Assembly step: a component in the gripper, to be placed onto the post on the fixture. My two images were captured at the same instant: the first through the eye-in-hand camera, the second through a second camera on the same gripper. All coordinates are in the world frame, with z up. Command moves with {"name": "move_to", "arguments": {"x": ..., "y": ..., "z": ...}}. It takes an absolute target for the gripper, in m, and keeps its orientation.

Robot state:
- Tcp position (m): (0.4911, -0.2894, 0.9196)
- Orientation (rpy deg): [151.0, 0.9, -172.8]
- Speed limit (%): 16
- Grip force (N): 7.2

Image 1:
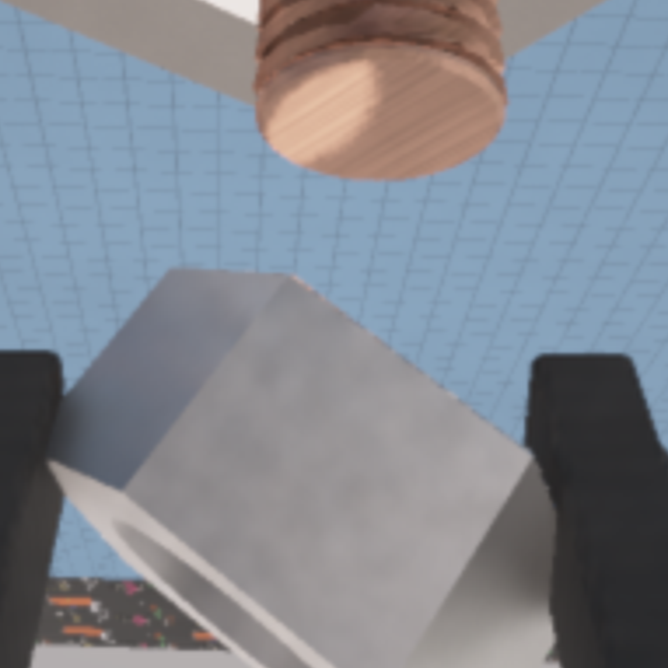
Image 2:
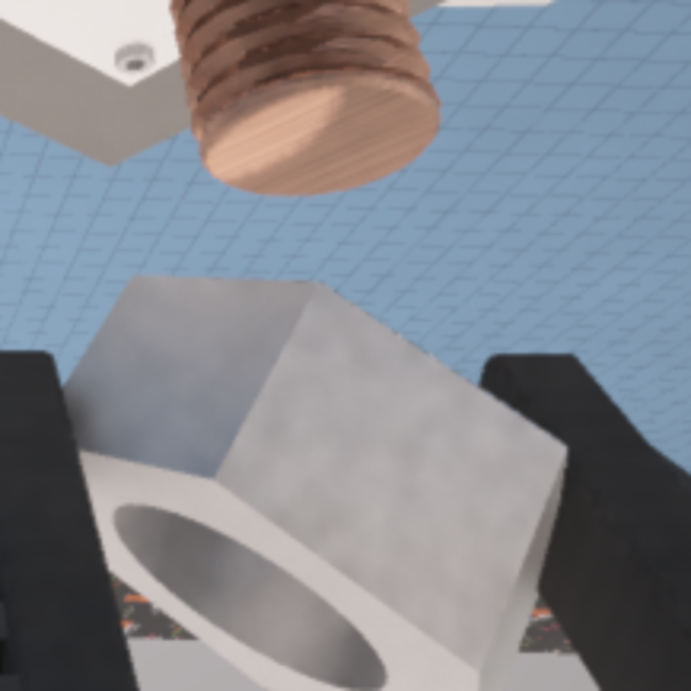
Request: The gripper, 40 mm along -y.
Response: {"name": "move_to", "arguments": {"x": 0.4911, "y": -0.3294, "z": 0.9196}}
